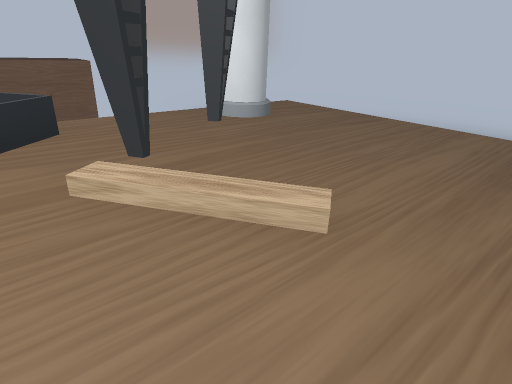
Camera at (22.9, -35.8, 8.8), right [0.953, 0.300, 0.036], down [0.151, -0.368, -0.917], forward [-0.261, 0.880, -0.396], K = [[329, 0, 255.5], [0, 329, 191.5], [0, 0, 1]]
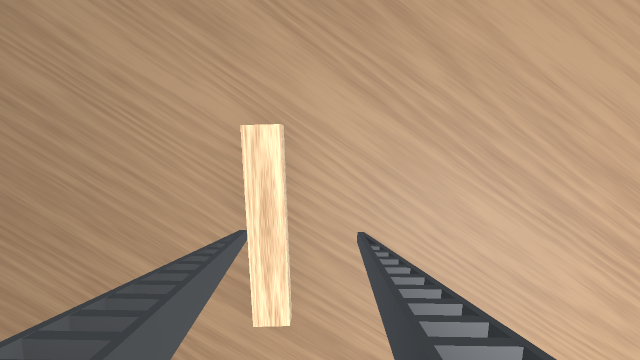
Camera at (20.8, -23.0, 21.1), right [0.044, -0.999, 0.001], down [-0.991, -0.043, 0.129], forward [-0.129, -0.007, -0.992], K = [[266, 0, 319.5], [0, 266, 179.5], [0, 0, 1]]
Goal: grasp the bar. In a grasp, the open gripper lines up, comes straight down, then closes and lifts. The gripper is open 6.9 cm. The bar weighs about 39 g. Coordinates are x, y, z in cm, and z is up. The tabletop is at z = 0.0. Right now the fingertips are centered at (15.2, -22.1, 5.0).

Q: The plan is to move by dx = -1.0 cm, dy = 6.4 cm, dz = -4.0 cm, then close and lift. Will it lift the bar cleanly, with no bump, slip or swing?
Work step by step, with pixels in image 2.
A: Open fingertips: (178, 226) and (267, 227)
Their height above the table: 1.1 cm
Way in: a finger hits the bar at (272, 225).
Answer: No.

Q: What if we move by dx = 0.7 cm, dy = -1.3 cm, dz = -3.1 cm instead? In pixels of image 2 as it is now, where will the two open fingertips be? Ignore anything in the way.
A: (276, 212) and (369, 213)

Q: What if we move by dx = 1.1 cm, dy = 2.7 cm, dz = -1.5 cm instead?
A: (212, 209) and (315, 211)
